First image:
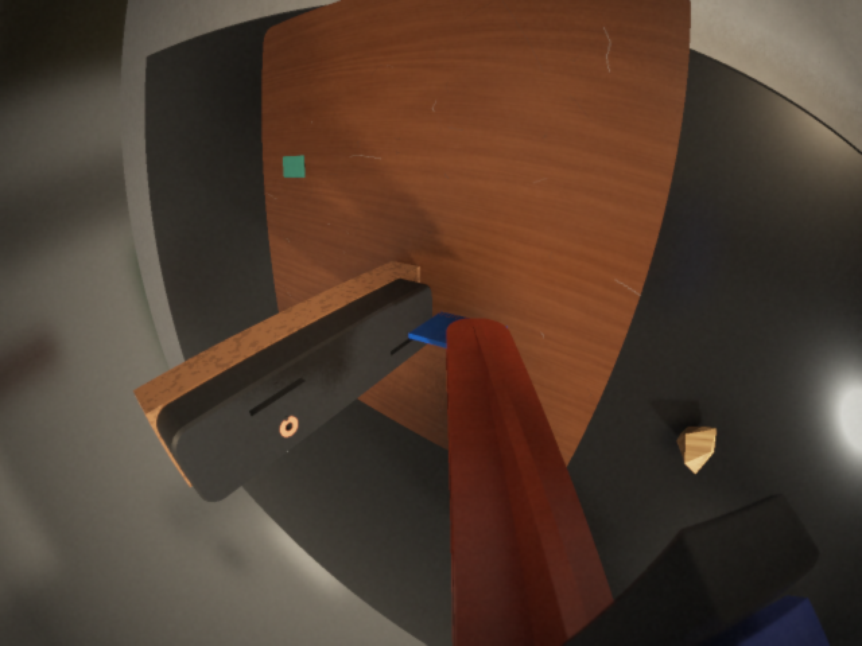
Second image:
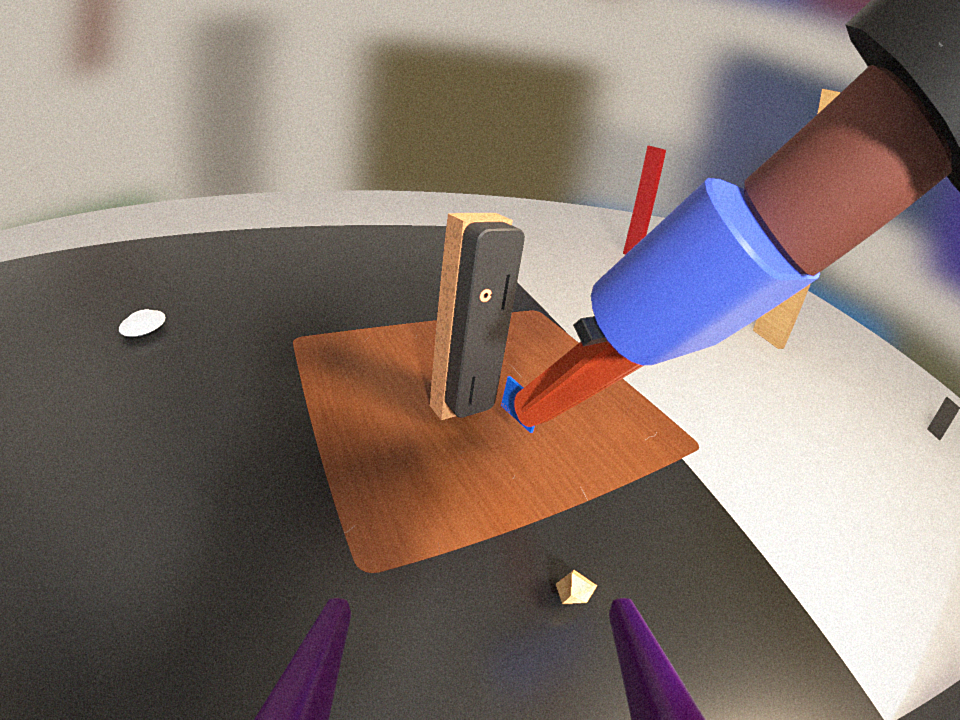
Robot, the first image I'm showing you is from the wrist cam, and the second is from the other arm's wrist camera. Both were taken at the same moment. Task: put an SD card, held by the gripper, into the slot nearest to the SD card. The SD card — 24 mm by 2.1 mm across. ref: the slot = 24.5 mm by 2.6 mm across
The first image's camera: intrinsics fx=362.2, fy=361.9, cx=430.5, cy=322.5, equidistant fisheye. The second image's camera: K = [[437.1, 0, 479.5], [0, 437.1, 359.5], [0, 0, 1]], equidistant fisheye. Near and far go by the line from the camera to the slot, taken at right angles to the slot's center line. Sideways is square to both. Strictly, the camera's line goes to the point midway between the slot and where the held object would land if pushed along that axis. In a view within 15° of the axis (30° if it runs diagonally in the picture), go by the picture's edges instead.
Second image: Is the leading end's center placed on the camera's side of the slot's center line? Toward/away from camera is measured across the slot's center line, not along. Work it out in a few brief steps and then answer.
The second image: leading end at [505, 391], slot at [471, 391]
The first image: leading end at [425, 323], slot at [407, 341]
Let g be the gap along the axis, d the offset away from the second image's camera, and s the offset downward in the second image
s ≈ -16.0 mm
In the second image it looks 15.4 mm out along the axis: 0.75 g + 0.66 d + 0.02 s = 15.4
In the first image it looks -9.6 mm across the axis (down is positive): -0.98 d + 0.18 s = -9.6
Solving: g = 14.9 mm, d = 6.9 mm
Final answer: No
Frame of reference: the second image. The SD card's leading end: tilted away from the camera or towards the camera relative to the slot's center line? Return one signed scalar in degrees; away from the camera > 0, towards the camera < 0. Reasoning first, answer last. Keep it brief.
Leading end at [505, 391]
10 mm back along its center line: [514, 399]
If it were straight, that would be at [513, 399]
The difference has a component of 0.4 px away from the camera
At about 0.9 px/mm, that's 0.4 / 0.9 = 0.4 mm
Its rear end leans asin(0.4 / 10) = 2° that way, so its leading end points towards the camera
Final answer: -2
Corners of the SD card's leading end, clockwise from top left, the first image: [408, 333], [440, 311], [440, 315], [408, 337]
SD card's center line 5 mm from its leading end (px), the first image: [435, 326]
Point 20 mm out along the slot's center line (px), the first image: [443, 354]
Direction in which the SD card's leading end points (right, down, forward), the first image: [-0.83, -0.20, 0.51]
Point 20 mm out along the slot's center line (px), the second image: [487, 408]
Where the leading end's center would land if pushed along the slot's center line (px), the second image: [492, 379]
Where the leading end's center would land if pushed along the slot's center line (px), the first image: [397, 315]
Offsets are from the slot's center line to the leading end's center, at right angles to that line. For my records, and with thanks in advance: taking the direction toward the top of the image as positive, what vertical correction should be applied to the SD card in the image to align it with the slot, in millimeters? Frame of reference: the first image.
-10.1 mm
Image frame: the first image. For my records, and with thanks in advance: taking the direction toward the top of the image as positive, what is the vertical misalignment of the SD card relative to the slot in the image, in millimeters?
+10.1 mm
